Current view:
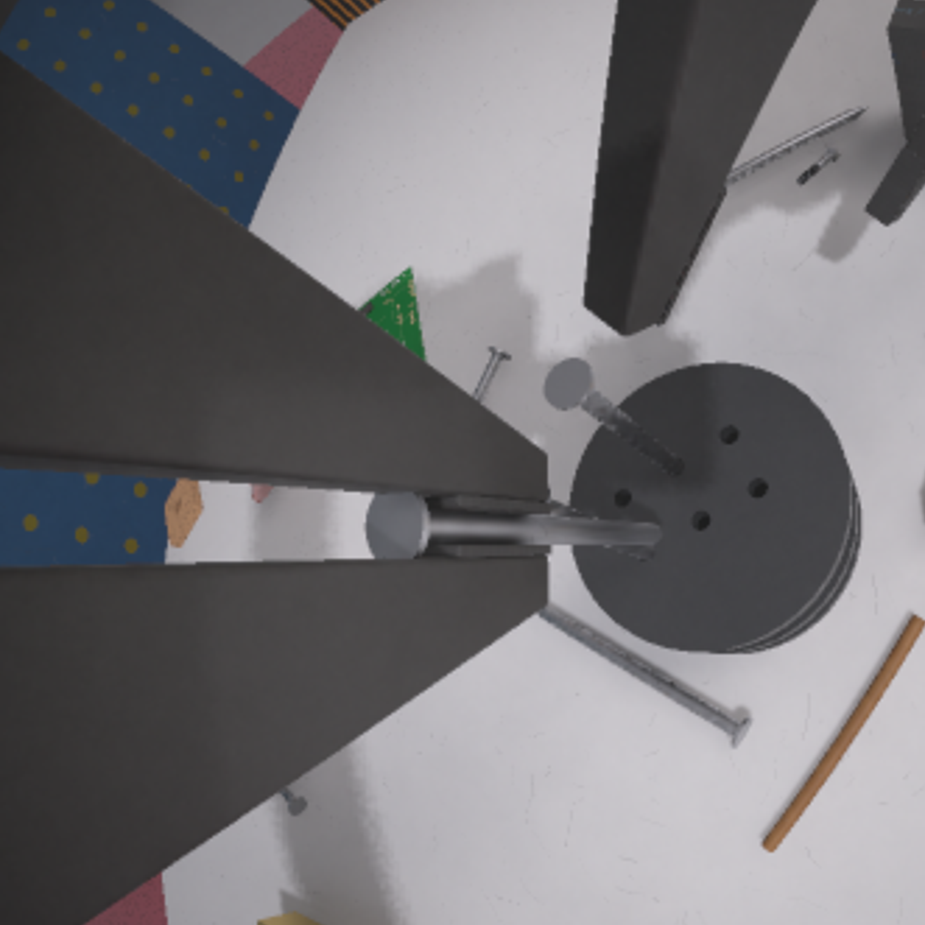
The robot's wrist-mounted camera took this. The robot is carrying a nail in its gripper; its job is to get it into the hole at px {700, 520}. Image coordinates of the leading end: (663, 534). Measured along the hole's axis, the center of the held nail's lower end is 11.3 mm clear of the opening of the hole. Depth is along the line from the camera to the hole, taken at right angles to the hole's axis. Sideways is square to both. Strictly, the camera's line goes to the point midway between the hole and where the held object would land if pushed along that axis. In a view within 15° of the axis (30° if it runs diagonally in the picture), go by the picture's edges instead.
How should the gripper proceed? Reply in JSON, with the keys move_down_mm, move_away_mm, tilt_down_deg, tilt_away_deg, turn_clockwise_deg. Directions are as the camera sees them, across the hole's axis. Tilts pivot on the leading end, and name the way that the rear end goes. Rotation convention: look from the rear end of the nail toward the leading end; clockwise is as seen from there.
{"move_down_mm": -6.7, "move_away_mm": -1.0, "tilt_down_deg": -9, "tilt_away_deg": 5, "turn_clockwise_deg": 0}
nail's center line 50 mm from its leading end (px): (526, 529)
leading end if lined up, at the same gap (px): (683, 508)
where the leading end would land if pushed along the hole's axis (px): (682, 544)
